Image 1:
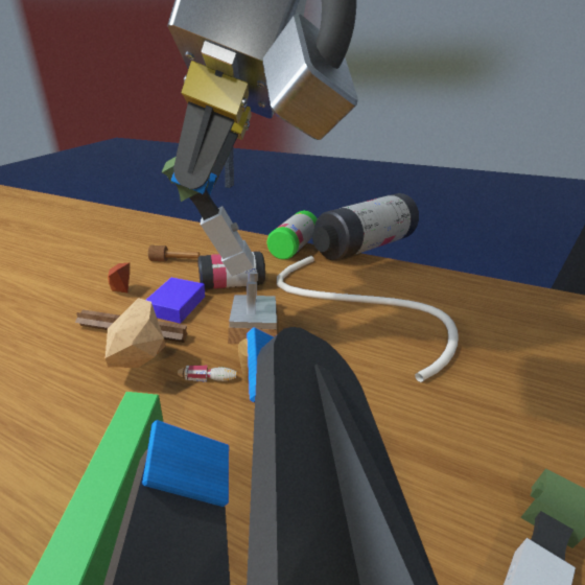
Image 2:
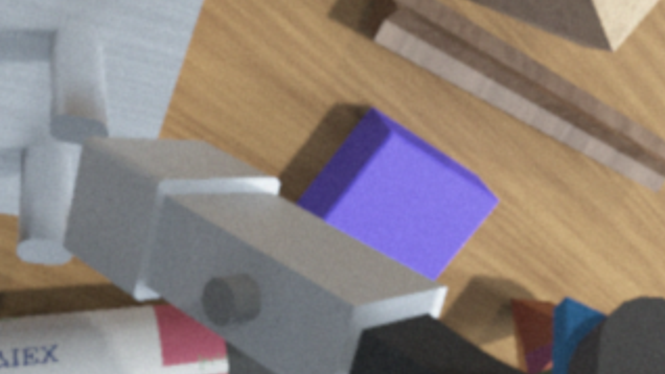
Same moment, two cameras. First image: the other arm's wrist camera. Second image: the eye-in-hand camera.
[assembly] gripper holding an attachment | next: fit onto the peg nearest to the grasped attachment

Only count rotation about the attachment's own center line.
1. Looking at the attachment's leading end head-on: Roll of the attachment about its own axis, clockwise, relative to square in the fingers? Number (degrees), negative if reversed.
-14
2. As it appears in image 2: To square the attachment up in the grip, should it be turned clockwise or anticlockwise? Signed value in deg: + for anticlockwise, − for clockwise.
14
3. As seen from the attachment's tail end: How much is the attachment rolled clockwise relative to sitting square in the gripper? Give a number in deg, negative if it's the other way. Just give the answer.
14
